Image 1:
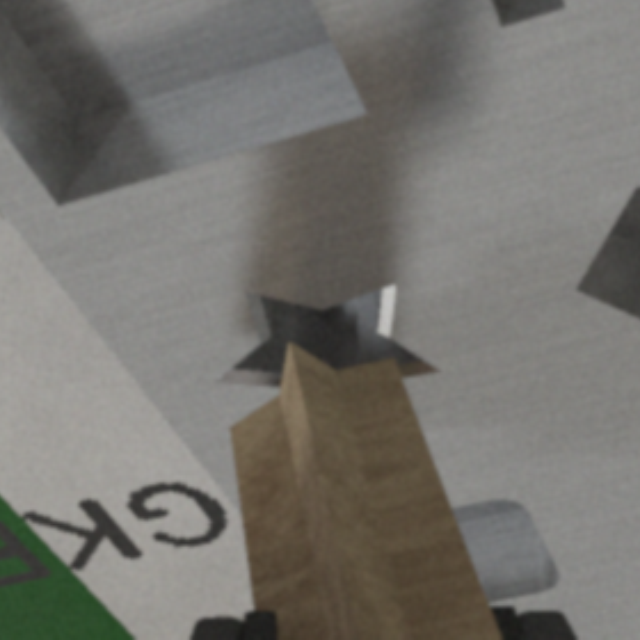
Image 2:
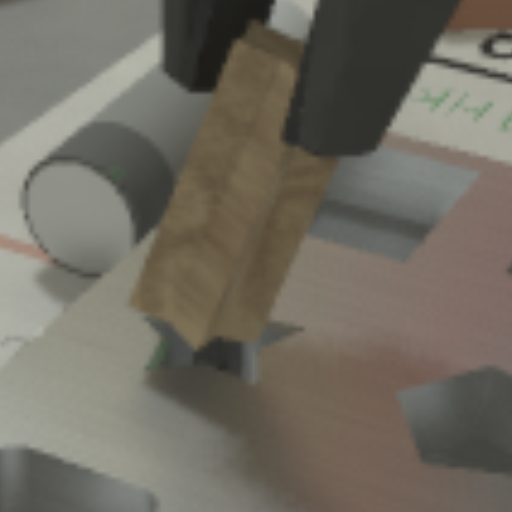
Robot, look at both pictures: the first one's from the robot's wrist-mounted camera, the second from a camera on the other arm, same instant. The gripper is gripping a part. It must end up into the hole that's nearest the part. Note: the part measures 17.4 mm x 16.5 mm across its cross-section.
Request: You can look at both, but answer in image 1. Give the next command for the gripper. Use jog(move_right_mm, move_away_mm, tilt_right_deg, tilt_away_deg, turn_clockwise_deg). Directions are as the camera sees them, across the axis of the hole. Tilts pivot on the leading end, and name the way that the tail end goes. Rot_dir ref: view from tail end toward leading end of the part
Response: jog(0.5, -3.7, -9, 19, -20)
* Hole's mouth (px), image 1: [325, 353]
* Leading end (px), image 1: [322, 414]
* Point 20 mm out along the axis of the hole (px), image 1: [329, 546]
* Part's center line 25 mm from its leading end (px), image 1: [372, 609]
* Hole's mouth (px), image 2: [213, 334]
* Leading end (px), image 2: [189, 314]
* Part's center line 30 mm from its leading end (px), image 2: [280, 102]
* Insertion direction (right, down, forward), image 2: [-0.02, 0.82, 0.58]
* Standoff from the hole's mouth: 4 mm
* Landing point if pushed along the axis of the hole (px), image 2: [189, 343]
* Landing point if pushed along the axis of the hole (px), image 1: [321, 376]
